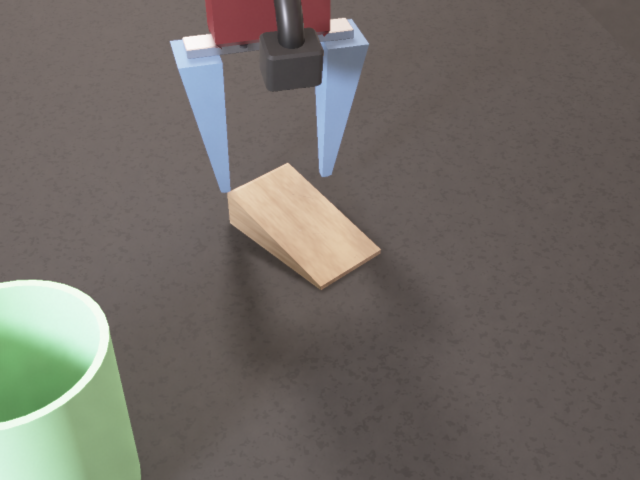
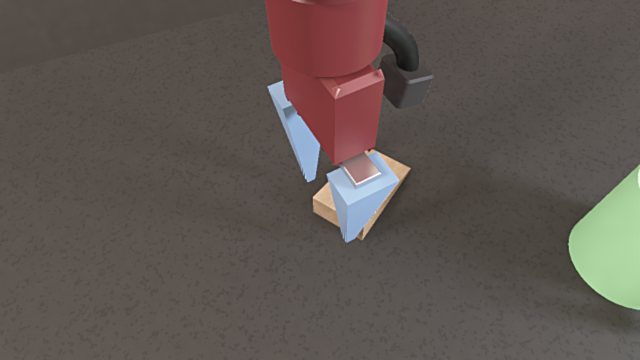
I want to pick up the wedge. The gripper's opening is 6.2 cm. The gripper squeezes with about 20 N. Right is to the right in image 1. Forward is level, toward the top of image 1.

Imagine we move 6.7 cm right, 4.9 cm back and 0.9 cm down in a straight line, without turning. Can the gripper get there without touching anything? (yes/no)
no
